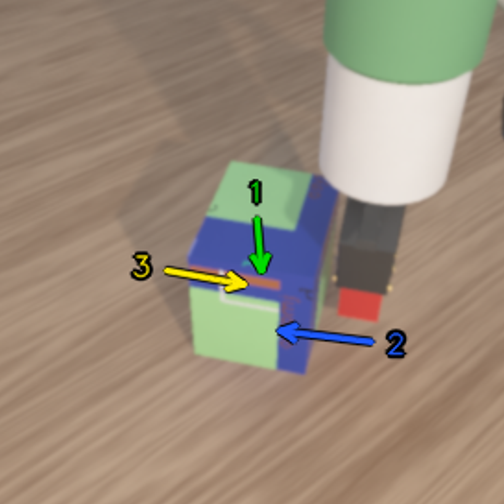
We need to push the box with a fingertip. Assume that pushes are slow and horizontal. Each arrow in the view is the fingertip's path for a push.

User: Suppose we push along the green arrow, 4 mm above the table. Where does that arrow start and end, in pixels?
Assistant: From (257, 218) to (261, 270)

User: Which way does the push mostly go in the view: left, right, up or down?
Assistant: down

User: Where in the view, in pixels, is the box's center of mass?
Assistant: (267, 266)

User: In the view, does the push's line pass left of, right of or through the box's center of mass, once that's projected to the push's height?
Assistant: Through it

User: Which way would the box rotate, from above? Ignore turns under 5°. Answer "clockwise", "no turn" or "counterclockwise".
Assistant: no turn
